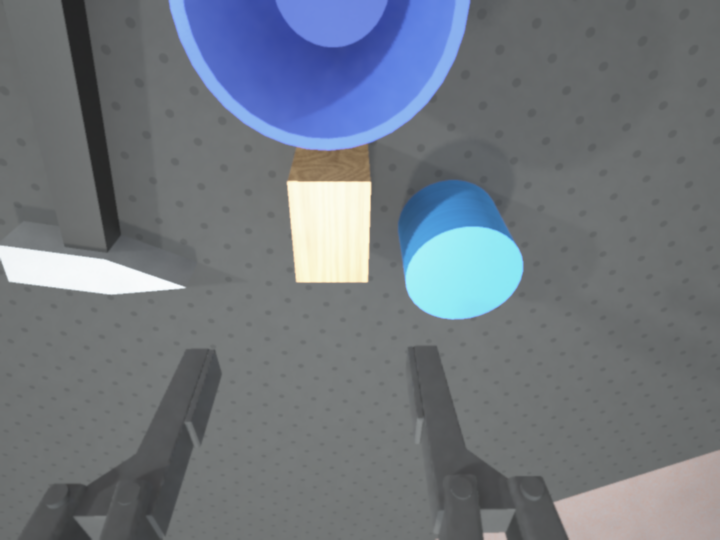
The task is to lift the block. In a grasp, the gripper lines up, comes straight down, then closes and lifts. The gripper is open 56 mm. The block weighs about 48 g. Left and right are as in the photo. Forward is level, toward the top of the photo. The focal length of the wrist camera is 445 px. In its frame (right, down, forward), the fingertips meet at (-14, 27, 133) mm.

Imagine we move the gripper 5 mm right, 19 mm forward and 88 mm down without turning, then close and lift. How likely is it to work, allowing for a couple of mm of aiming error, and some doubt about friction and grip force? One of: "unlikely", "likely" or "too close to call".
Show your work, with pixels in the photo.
Open fingertips: (270, 175) and (400, 174)
Their height above the table: 32 mm
Way in: clear.
The fingers overlap it by 16 mm from their tips.
Width at the pads: 32 mm
Once gripped, the pads press on it head-on.
Weight: about 48 g
Center of mass: (332, 208), 22 mm horizontally from the middle of where it's gripped
The pads can hold that.
Answer: likely
